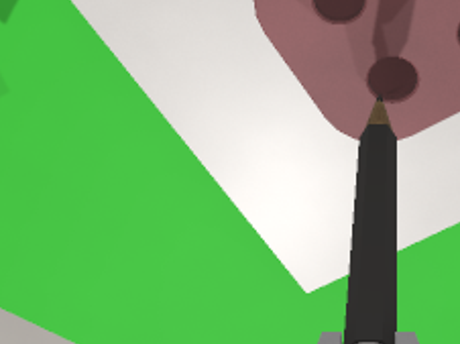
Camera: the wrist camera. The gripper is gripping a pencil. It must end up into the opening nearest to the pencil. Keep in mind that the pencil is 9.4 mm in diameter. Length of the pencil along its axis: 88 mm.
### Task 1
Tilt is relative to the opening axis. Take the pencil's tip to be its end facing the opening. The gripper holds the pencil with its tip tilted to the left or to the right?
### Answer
The tip is tilted to the right.

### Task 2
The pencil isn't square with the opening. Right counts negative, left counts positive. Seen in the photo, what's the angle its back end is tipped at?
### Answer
2°

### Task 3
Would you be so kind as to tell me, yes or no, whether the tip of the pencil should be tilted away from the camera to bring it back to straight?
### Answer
Yes

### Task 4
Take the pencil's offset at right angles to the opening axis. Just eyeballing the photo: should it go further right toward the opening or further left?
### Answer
It should go further right.

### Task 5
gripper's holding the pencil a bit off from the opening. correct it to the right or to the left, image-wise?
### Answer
to the right

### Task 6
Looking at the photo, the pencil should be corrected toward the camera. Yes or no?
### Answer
Yes

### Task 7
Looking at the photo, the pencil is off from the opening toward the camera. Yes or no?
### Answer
No

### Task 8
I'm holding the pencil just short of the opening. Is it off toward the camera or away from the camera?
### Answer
It's off away from the camera.
